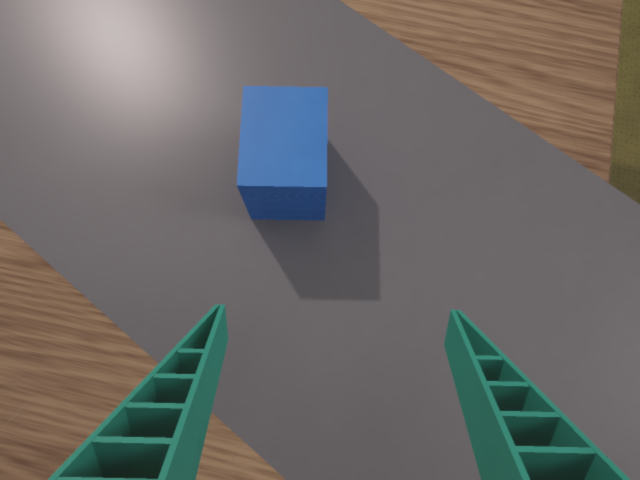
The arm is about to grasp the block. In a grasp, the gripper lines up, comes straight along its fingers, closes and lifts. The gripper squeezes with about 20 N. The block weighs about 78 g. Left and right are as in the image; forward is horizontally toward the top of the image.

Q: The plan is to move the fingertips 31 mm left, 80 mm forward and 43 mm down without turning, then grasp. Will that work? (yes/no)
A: yes

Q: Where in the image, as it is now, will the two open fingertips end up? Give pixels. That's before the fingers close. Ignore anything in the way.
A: (186, 162) and (347, 166)
